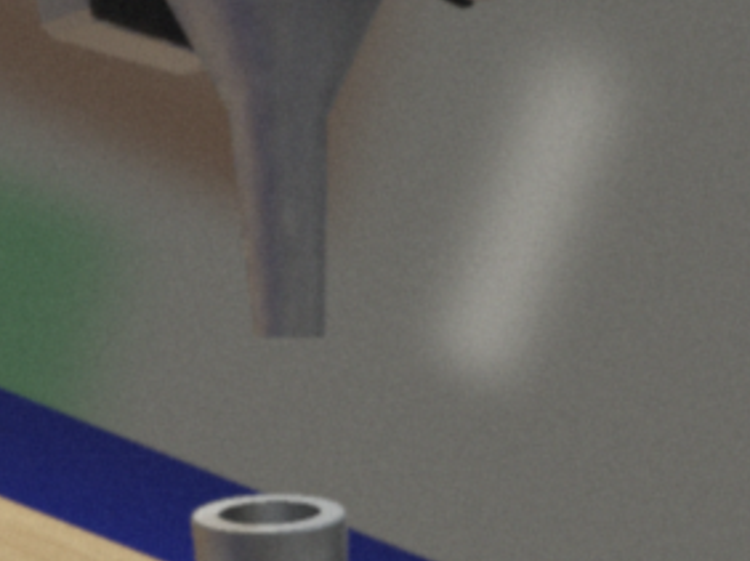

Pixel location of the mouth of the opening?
(269, 512)

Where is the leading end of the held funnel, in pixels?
(290, 336)

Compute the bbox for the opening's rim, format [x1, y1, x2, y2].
[217, 500, 321, 525]

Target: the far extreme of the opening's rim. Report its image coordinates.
(270, 500)

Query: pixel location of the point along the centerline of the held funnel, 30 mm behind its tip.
(276, 79)

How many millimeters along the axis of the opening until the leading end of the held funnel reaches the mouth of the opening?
22 mm

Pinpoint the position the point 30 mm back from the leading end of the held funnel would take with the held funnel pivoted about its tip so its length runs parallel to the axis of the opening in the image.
(275, 78)

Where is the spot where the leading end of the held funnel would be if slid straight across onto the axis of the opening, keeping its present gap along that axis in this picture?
(257, 339)

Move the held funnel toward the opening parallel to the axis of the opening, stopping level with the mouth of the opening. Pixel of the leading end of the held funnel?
(298, 493)

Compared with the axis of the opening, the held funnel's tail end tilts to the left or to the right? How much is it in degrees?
0°

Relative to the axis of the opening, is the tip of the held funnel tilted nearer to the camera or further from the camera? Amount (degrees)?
0°

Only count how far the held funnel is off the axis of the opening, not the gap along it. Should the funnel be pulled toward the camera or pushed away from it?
pulled

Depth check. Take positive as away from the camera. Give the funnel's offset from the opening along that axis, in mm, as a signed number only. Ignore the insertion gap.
+11
